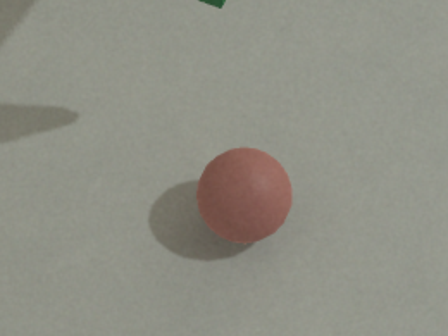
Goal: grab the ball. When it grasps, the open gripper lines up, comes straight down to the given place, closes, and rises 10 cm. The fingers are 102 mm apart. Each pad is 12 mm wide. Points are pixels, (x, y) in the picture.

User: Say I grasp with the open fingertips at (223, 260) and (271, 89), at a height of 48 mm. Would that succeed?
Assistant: No.
